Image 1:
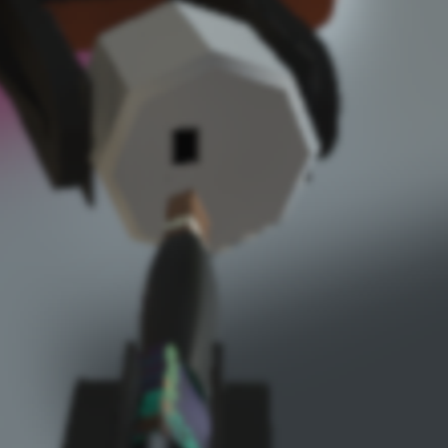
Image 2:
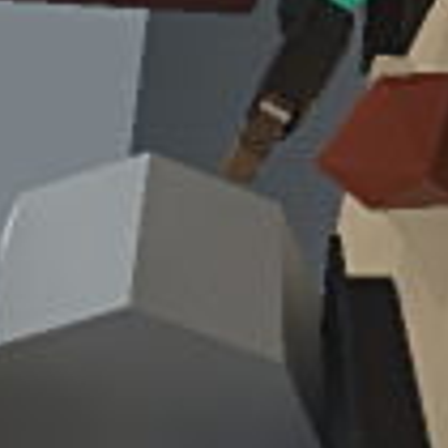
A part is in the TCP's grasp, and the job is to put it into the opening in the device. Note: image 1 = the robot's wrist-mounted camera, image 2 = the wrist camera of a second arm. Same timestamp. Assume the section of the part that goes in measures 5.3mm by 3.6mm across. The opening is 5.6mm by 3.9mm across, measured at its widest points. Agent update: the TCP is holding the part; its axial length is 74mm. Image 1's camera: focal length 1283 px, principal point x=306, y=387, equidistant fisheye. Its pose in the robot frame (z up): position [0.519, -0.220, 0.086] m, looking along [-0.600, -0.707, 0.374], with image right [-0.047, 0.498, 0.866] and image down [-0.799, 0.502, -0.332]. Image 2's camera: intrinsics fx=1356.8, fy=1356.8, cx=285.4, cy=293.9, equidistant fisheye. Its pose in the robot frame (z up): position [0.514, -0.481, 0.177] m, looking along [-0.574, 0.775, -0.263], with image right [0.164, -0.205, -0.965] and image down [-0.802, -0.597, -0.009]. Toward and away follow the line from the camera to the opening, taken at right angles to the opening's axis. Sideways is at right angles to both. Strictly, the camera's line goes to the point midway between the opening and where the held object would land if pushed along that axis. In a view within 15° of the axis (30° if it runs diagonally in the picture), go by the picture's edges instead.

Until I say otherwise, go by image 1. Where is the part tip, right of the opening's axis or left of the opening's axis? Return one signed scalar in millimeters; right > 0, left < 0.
-3.8
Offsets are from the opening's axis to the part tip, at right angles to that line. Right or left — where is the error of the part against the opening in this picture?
Left
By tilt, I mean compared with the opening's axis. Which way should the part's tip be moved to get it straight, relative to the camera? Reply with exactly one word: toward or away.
toward
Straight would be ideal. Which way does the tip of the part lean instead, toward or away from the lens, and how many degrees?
Away from the lens, 8°
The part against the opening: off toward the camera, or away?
toward the camera
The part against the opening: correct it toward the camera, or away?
away
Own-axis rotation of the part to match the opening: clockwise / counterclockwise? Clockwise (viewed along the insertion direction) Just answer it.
Clockwise
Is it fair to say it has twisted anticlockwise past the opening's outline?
Yes
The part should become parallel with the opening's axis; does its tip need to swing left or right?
Left
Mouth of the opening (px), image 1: x=185, y=146
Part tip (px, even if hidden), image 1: x=188, y=206
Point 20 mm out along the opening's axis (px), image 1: x=222, y=206
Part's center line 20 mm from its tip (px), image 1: x=182, y=283
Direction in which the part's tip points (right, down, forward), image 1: [-0.04, -0.58, 0.82]
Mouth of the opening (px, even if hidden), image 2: x=194, y=267
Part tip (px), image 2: x=241, y=166
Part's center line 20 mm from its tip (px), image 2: x=289, y=89
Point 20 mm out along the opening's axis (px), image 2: x=201, y=164
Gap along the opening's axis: 19.4 mm
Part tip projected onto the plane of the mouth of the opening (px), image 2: x=239, y=267
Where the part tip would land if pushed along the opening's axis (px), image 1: x=155, y=147
